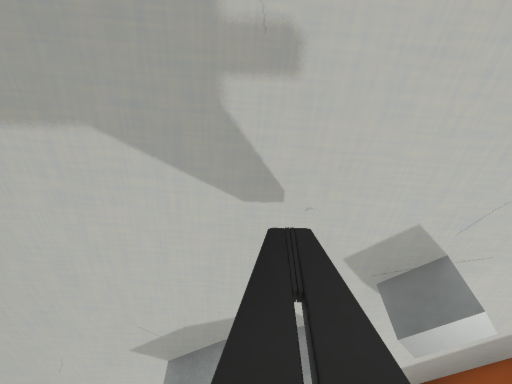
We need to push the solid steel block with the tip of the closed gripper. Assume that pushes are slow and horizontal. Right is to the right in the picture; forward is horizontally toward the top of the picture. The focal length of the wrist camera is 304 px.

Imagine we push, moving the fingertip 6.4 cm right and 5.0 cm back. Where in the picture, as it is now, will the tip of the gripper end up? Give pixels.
(415, 307)

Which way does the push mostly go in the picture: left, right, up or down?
right

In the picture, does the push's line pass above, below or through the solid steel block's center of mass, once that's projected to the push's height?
Below it

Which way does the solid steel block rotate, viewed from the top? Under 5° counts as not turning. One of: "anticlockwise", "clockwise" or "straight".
anticlockwise

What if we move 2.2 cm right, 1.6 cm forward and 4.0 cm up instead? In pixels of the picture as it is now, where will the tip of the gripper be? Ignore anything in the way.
(396, 299)

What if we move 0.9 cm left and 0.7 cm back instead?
(265, 245)
